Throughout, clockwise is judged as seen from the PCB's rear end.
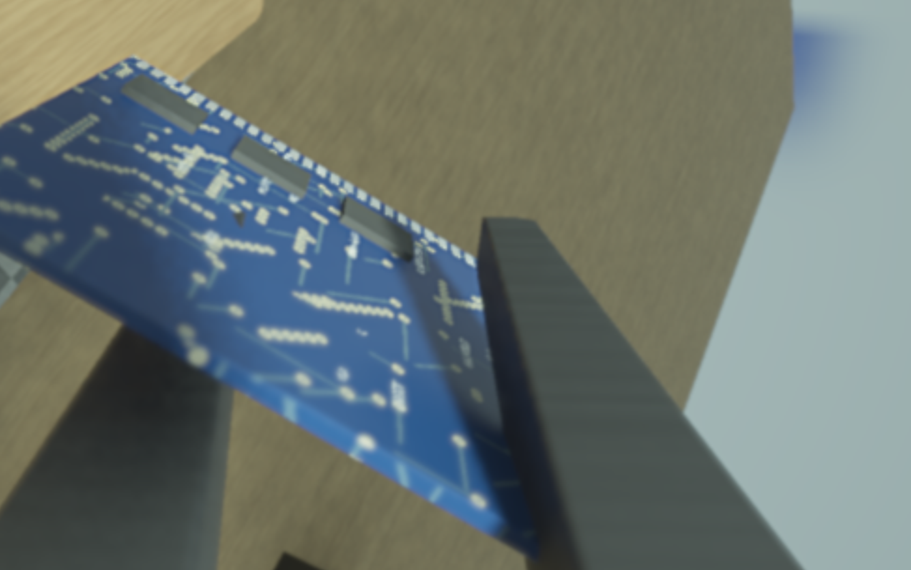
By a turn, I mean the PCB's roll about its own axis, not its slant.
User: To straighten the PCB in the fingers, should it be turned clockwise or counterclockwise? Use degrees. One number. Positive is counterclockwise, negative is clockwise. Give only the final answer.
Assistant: +30
